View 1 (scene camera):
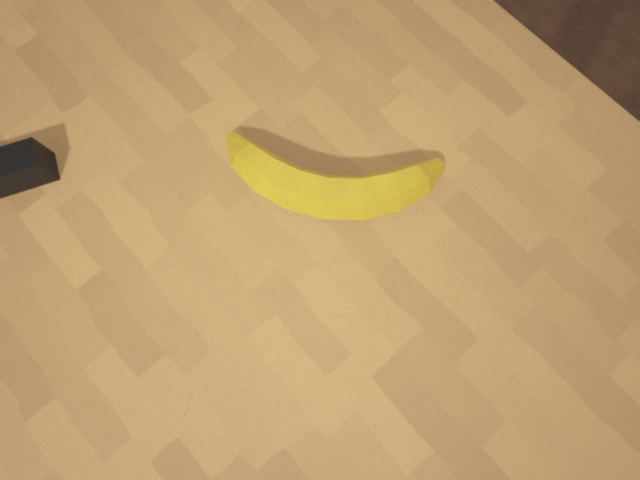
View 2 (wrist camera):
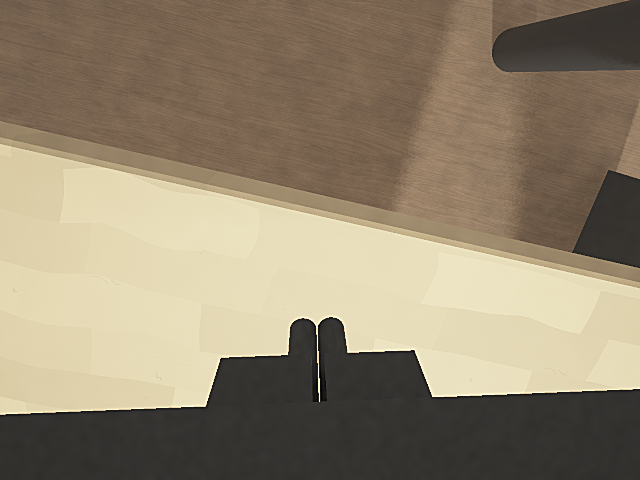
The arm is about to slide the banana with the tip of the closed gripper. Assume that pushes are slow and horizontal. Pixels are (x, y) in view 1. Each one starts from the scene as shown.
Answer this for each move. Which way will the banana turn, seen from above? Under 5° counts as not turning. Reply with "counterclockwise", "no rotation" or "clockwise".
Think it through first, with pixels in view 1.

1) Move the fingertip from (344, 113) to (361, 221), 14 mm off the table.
Center of mass: (329, 184)
Looking along the push, its line passes 17 mm left of the center of mass.
Pushing on the left turns it clockwise.
Answer: clockwise

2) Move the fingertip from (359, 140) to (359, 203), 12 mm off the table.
Center of mass: (329, 184)
Looking along the push, its line passes 20 mm left of the center of mass.
Pushing on the left turns it clockwise.
Answer: clockwise

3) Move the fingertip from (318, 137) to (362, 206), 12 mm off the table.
Center of mass: (329, 184)
Looking along the push, its line passes 11 mm left of the center of mass.
Pushing on the left turns it clockwise.
Answer: clockwise
